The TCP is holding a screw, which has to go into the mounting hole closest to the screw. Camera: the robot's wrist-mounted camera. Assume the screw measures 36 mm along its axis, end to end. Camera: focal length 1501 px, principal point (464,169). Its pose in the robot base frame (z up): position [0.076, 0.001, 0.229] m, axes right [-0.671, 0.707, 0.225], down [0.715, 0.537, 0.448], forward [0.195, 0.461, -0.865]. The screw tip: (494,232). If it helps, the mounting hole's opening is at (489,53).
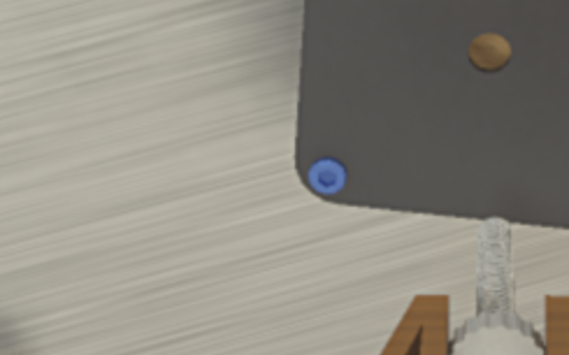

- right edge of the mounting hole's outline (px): (510,53)
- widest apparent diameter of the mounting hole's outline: 43 px
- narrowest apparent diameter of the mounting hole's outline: 40 px
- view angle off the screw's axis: 27°
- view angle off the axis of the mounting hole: 21°
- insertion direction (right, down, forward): [0.02, -0.43, 0.90]
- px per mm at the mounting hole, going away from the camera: 6.3
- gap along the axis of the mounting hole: 22.7 mm
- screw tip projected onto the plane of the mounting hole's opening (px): (495,162)
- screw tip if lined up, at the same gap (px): (488,114)
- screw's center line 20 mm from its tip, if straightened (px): (493,305)

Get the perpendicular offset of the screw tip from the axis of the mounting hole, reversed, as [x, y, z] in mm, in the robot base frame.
[-12.4, -13.0, -0.7]

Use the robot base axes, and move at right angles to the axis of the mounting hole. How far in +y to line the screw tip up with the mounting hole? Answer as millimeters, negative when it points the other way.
-13.0

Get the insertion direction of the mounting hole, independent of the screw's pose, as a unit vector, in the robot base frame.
[-0.15, 0.20, -0.97]

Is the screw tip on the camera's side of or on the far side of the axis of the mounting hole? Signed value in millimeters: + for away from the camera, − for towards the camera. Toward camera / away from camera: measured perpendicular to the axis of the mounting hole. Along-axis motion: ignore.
+17.9

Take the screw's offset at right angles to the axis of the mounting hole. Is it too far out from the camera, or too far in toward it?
Too far out from the camera, 17.9 mm.

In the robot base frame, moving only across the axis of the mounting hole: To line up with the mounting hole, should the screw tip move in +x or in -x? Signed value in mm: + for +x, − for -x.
-12.4

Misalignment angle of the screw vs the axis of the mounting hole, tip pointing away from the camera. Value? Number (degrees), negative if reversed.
+1
